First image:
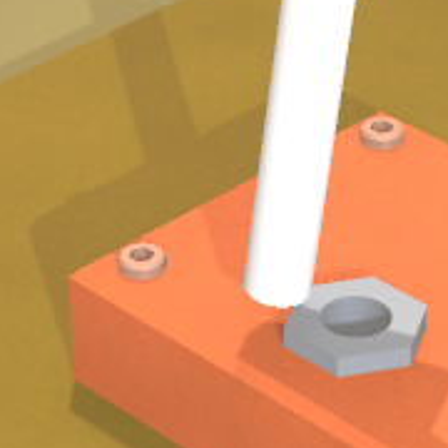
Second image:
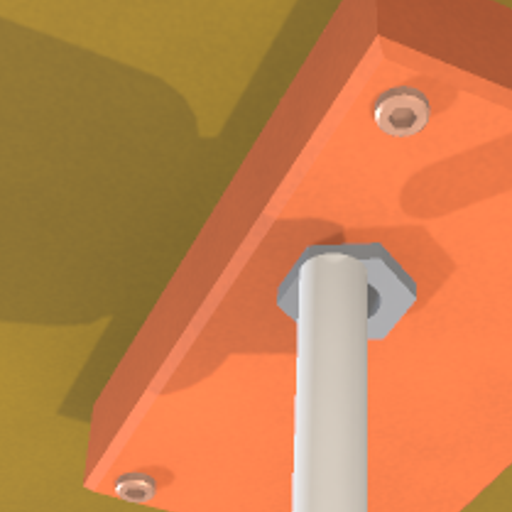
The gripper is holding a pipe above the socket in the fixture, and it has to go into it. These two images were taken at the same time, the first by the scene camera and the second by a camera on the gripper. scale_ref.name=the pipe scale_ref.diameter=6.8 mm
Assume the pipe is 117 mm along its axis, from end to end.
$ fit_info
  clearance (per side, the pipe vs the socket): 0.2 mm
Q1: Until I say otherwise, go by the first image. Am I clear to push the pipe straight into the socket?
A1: No. Tilt the pipe's back end 7 degrees left and 3 degrees to the far side, pivoting on its tip. Shift the pipe 7.8 mm right and 1.0 mm to the near side. Then guide it straight in.
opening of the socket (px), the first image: [355, 316]
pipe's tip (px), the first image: [277, 285]
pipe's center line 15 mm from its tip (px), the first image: [294, 163]
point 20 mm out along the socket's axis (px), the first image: [356, 145]
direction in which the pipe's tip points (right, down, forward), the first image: [-0.09, 0.83, 0.55]
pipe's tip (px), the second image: [333, 273]
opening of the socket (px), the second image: [346, 301]
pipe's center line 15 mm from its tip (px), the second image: [331, 403]
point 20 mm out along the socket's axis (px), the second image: [349, 455]
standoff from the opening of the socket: 3.0 mm
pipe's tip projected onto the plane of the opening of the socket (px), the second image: [333, 251]
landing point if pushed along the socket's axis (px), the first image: [277, 311]
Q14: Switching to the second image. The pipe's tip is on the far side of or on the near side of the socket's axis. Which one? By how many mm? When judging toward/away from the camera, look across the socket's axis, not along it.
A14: near side, 7.8 mm
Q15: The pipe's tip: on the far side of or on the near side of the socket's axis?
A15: near side
